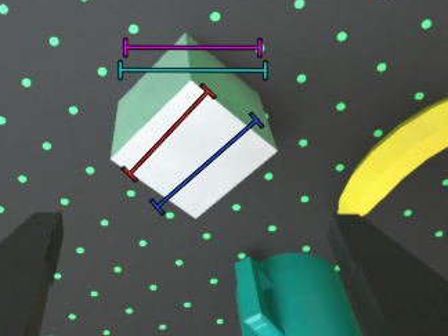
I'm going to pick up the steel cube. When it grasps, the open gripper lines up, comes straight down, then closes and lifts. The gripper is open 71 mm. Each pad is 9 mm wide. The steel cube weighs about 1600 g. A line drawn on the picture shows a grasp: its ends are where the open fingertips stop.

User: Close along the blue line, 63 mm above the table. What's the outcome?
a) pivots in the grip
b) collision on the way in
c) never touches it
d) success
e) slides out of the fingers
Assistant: c
